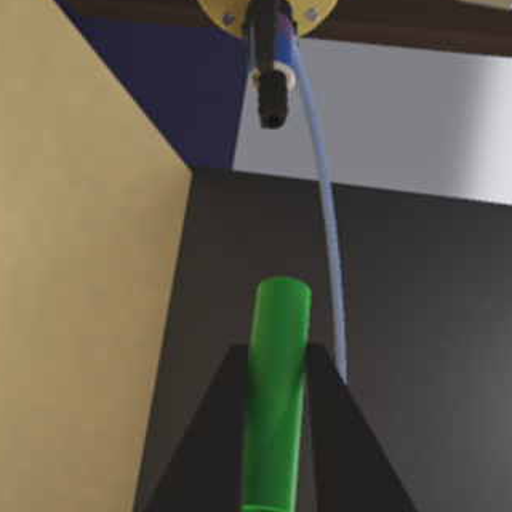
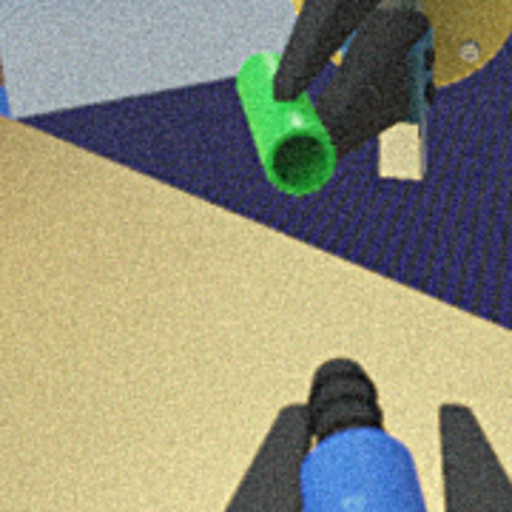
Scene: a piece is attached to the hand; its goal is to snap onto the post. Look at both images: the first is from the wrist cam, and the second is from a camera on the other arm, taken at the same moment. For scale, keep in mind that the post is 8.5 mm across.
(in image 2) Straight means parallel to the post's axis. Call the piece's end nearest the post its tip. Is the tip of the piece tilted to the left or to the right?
The tip is tilted to the right.
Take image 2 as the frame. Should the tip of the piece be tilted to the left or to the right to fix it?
The tip should be tilted to the left.
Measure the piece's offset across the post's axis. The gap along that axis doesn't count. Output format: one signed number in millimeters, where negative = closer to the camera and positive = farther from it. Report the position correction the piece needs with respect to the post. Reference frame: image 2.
1.6
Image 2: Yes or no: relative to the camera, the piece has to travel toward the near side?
No
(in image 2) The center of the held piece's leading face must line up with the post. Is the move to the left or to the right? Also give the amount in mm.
1.0 mm left
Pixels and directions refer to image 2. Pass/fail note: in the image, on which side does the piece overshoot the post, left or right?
Right
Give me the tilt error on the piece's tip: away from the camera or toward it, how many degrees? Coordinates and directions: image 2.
Toward the camera, 6°
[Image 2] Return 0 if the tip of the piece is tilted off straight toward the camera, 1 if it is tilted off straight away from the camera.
0
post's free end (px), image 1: [273, 120]
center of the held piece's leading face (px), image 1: [284, 289]
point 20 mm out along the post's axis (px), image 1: [274, 173]
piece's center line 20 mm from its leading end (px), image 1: [275, 375]
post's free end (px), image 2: [338, 379]
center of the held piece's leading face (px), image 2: [300, 161]
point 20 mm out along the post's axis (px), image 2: [320, 290]
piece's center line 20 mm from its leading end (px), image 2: [284, 123]
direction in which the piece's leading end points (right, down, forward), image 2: [0.20, 0.41, -0.89]
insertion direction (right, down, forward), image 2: [0.15, 0.51, -0.85]
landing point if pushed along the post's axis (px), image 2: [345, 367]
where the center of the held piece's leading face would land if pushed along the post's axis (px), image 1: [279, 117]
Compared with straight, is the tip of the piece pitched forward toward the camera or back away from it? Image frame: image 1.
The tip is pitched forward toward the camera.
